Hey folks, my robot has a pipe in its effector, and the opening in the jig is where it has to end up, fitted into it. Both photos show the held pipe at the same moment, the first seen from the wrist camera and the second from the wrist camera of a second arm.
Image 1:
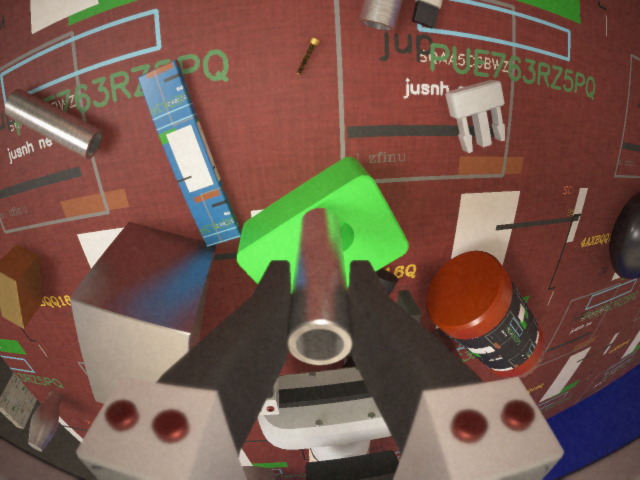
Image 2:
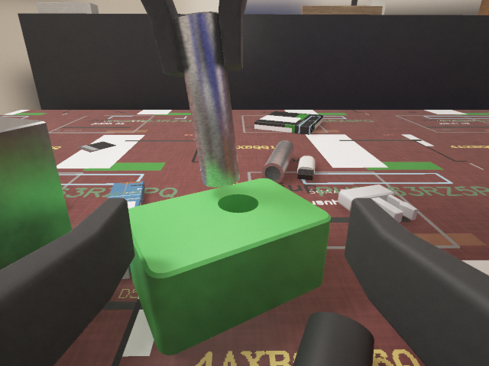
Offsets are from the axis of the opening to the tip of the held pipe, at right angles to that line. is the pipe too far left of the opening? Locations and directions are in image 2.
yes

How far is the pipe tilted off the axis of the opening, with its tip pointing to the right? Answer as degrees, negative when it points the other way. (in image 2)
7

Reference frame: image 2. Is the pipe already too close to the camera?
No

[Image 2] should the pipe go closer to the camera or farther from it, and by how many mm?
closer to the camera, 11.0 mm
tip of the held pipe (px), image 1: (319, 226)
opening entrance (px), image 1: (335, 237)
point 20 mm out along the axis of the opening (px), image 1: (343, 260)
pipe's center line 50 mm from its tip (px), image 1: (319, 299)
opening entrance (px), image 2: (238, 203)
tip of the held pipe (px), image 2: (221, 179)
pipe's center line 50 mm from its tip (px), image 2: (204, 67)
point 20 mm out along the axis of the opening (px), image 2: (238, 160)
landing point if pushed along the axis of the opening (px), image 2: (221, 192)
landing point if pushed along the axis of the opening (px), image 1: (318, 219)

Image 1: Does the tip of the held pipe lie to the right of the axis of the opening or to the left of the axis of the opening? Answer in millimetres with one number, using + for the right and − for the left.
-5.4

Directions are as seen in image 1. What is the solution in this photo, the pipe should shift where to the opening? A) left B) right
B
